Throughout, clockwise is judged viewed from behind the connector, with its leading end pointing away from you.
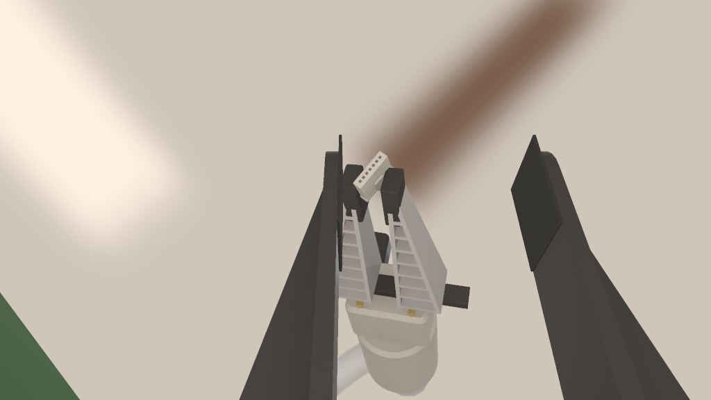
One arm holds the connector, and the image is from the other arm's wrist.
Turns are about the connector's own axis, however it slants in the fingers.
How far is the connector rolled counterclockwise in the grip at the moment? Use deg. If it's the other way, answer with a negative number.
30
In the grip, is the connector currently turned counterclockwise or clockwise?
counterclockwise
